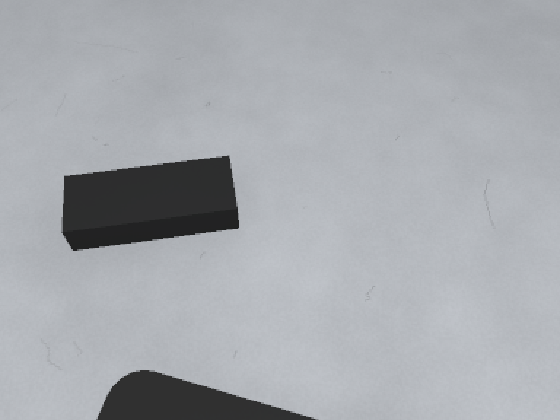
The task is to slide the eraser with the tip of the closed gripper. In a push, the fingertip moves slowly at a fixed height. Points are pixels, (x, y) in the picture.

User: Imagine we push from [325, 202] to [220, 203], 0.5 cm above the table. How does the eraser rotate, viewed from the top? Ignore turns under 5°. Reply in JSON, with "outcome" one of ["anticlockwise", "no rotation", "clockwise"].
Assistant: {"outcome": "no rotation"}
